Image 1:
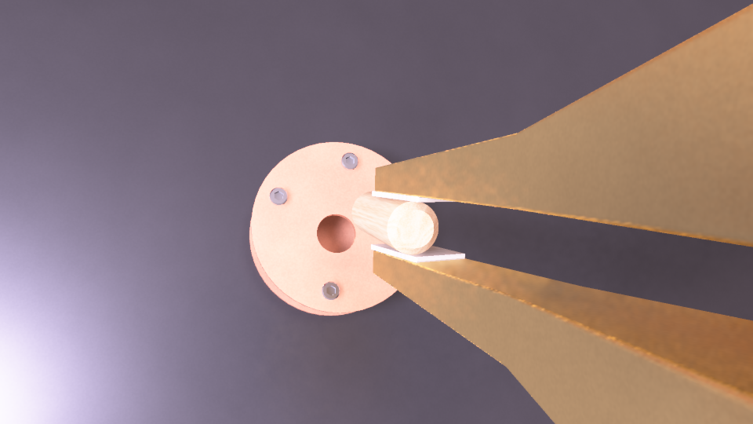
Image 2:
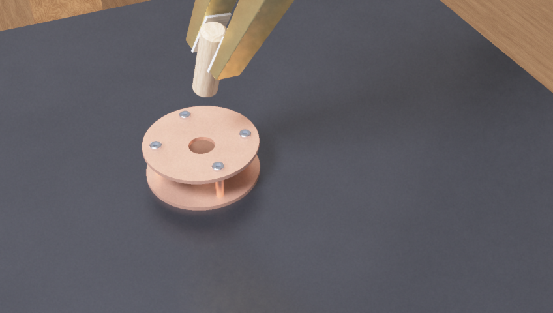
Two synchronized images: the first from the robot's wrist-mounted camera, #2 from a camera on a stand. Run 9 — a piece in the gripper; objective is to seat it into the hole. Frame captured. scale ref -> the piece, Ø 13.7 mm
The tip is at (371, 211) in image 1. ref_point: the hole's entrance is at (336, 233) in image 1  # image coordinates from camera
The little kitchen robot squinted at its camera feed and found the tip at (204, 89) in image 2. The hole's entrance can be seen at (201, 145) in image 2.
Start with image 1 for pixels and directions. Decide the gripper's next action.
Tilt the piece's top 18 degrees toward the top of the picture, pivoting on its tip. Shift the piece 5.1 mm to the left and 0.6 mm toward the bottom of the picture. Then push it straight in.
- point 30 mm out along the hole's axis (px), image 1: (351, 217)
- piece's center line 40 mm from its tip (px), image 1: (407, 226)
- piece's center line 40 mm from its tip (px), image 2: (213, 38)
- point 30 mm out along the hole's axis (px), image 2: (197, 102)
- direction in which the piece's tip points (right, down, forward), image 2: [-0.19, 0.56, 0.81]
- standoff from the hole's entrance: 36.4 mm
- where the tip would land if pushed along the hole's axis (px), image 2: (209, 141)
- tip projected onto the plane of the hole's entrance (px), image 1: (349, 232)
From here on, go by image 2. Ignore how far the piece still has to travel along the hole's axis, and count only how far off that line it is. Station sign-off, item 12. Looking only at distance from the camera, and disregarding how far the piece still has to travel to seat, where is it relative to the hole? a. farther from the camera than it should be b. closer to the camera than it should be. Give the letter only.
a
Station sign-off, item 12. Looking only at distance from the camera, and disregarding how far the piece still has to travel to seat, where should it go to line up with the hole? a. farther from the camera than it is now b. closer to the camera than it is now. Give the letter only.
b
